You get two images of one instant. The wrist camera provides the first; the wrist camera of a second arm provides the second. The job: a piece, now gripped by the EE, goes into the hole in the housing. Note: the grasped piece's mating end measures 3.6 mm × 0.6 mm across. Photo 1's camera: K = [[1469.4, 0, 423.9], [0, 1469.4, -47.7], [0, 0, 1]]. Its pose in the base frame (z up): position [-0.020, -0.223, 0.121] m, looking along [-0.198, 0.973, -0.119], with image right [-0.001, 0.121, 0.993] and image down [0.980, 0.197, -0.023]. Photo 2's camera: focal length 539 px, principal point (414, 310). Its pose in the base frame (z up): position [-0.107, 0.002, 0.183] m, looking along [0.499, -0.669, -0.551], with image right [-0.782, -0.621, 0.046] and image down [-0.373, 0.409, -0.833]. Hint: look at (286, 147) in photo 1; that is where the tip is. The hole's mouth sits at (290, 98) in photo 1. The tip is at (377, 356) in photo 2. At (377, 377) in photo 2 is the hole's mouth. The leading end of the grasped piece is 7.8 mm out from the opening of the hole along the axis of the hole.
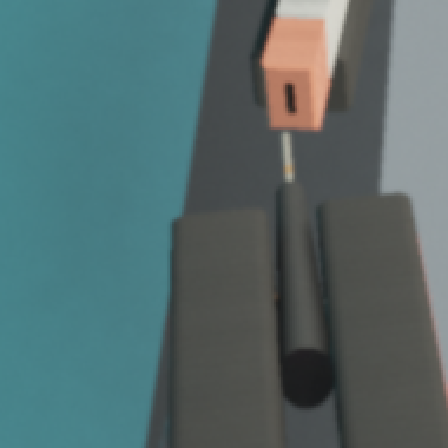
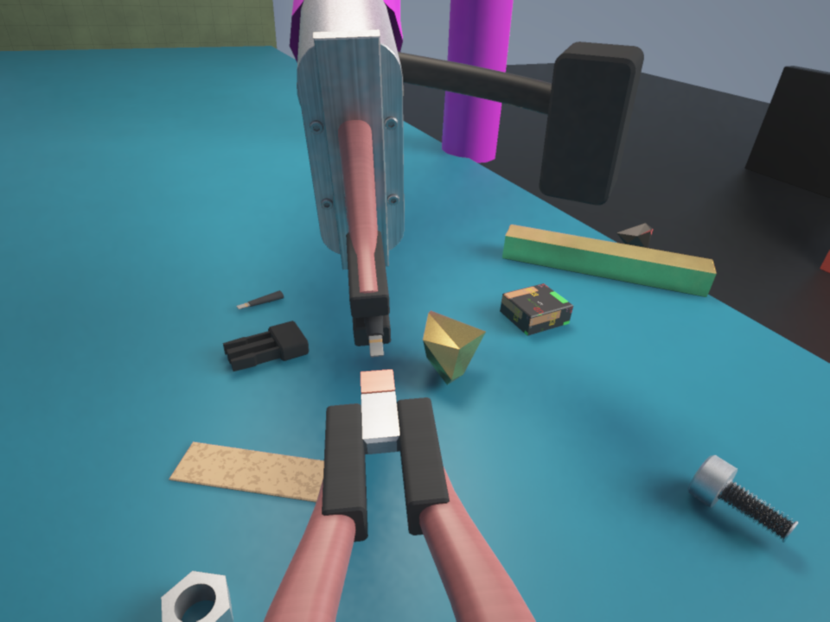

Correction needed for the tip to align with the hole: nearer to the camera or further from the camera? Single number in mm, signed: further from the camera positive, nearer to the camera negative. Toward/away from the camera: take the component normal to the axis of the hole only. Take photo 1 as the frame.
0.6
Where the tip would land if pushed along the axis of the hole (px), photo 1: (299, 96)

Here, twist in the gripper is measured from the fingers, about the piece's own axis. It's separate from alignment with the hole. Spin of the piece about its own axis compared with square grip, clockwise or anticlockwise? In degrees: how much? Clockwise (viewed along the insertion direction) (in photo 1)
0°
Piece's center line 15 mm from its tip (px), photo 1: (296, 261)

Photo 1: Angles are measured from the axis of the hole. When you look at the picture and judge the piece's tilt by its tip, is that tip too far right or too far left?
The tip is too far left.
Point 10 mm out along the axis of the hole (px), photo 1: (273, 165)
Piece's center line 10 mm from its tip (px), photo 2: (374, 328)
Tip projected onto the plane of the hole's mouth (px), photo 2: (378, 374)
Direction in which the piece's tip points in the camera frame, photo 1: [-0.14, -0.55, 0.82]
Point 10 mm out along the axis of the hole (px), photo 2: (375, 353)
